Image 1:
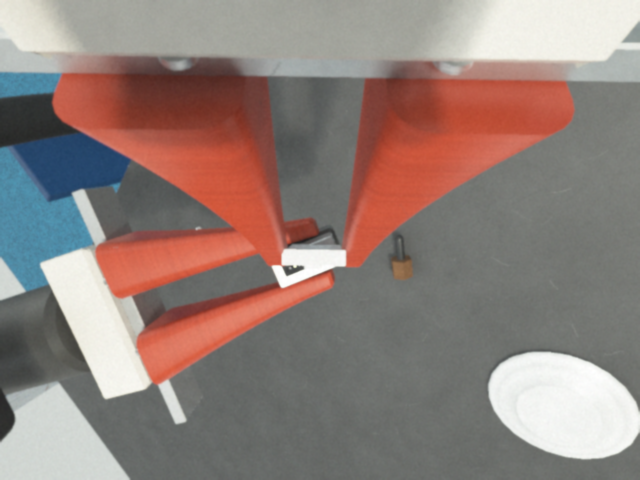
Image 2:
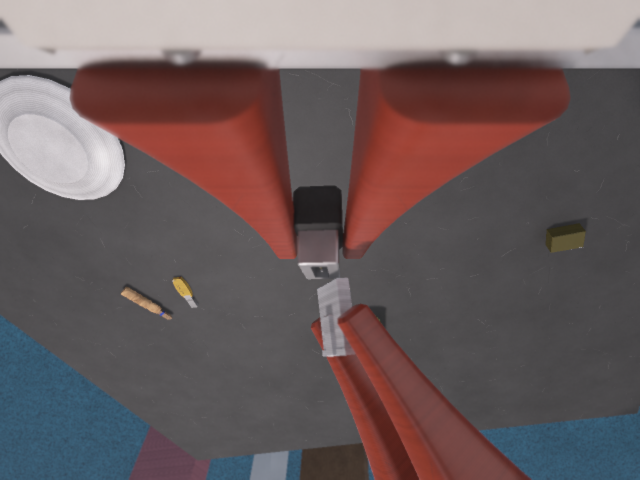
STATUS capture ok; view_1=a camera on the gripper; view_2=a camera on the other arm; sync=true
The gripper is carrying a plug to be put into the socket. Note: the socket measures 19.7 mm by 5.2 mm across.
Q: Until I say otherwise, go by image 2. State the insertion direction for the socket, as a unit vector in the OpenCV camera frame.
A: [-0.01, -0.96, 0.27]

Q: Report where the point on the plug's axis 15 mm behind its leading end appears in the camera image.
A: (337, 328)

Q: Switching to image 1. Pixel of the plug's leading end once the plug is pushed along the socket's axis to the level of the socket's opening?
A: (316, 249)

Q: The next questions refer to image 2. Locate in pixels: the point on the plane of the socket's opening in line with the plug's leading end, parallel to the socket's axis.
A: (331, 275)

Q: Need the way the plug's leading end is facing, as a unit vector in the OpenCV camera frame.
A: [-0.11, -0.95, 0.28]

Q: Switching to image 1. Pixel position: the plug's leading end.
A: (316, 250)

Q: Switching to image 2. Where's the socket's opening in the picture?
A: (320, 272)

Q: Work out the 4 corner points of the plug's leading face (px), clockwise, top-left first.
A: (316, 288), (335, 278), (348, 277), (328, 288)

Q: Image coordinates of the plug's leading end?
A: (331, 283)

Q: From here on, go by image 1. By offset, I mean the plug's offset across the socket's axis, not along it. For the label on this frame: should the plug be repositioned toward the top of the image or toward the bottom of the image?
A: Bottom

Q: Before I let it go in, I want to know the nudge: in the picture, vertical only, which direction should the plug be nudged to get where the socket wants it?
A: Down

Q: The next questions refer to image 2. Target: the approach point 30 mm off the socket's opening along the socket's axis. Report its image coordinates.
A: (321, 368)

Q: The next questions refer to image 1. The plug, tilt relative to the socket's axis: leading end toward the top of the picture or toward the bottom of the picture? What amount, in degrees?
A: down, 5 deg

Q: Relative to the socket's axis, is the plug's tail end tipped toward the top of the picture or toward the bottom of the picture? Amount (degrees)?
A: up, 5 deg

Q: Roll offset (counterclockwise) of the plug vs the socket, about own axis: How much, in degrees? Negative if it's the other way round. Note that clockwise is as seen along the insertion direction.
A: -23

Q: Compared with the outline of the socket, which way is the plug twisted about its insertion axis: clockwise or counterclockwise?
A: It's twisted clockwise.

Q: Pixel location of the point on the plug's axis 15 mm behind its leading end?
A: (314, 254)

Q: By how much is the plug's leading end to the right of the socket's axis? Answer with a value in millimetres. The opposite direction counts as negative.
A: 3.9

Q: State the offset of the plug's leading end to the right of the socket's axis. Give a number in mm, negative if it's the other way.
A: 3.9

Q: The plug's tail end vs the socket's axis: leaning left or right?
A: left

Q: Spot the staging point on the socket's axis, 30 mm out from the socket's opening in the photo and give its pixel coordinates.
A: (304, 283)

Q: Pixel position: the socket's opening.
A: (306, 262)

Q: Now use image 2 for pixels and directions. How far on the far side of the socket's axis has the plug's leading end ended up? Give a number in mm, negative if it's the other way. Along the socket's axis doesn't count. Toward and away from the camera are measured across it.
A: 5.4
